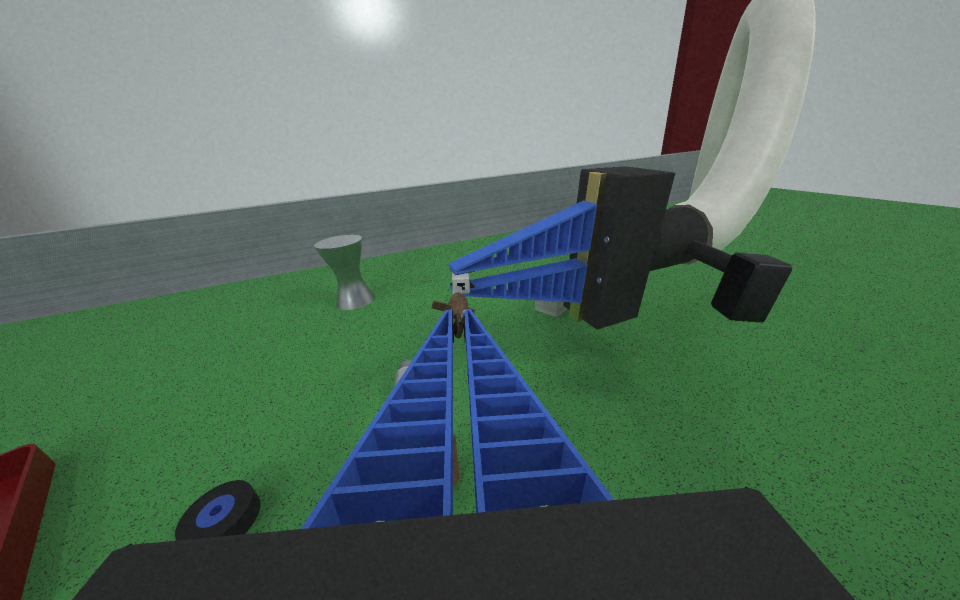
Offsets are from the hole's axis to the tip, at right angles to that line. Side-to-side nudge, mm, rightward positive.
2.2 mm
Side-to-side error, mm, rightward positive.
-2.2 mm
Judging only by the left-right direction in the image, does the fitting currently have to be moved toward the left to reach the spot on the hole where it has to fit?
No
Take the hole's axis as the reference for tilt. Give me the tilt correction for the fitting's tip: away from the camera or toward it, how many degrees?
Away from the camera, 6°
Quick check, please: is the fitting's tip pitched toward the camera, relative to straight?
Yes
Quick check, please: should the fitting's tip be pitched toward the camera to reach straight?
No
